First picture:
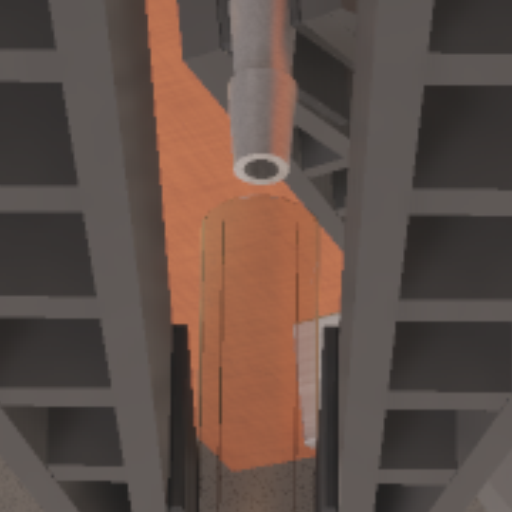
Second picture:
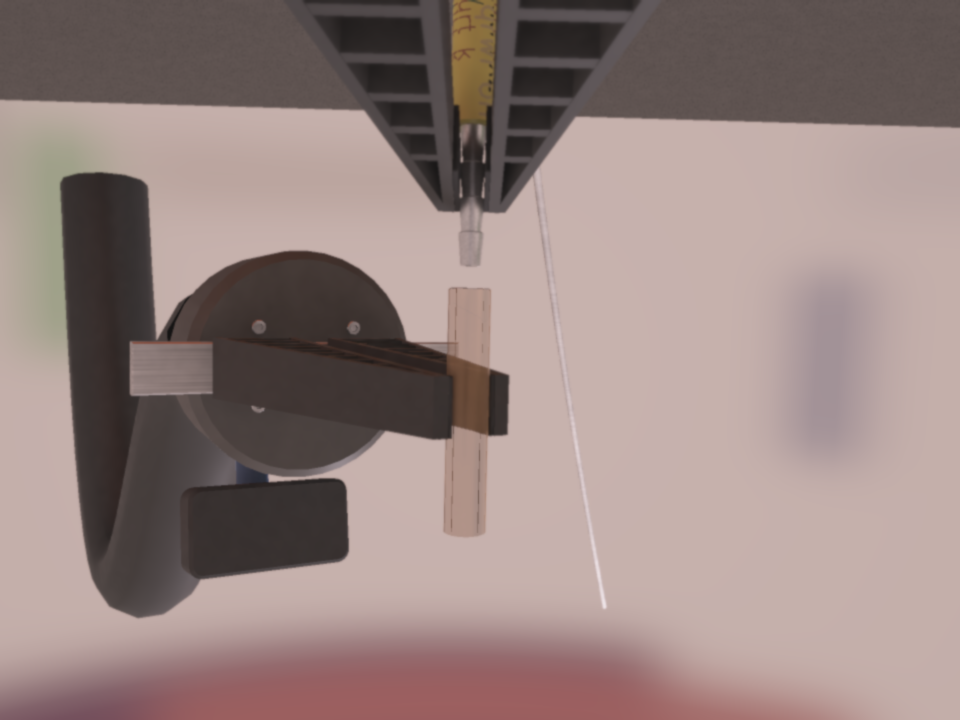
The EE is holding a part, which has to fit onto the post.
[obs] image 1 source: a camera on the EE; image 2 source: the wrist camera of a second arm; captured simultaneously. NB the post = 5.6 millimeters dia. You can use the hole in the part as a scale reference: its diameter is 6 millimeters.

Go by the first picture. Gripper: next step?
It's lined up and straight, so push it straight on.
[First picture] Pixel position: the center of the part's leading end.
[260, 225]
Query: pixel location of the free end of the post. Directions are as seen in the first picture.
[261, 169]
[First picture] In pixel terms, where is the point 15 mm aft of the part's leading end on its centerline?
[258, 404]
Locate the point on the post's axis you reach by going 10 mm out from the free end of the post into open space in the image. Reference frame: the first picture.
[259, 286]
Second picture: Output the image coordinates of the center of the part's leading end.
[469, 288]
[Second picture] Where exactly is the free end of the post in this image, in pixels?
[470, 266]
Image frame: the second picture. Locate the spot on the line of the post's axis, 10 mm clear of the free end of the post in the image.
[469, 312]
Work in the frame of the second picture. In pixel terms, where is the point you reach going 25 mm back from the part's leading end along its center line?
[467, 403]
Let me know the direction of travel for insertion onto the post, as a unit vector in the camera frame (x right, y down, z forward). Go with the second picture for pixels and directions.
[0.02, -1.00, -0.06]
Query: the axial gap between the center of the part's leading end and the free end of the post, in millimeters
4.8
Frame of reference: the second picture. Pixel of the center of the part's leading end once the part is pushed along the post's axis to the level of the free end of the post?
[470, 266]
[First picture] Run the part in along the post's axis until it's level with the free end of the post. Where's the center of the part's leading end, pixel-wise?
[261, 169]
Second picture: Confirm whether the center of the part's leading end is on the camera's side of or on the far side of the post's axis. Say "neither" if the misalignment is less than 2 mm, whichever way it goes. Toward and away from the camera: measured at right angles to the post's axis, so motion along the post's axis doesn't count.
neither
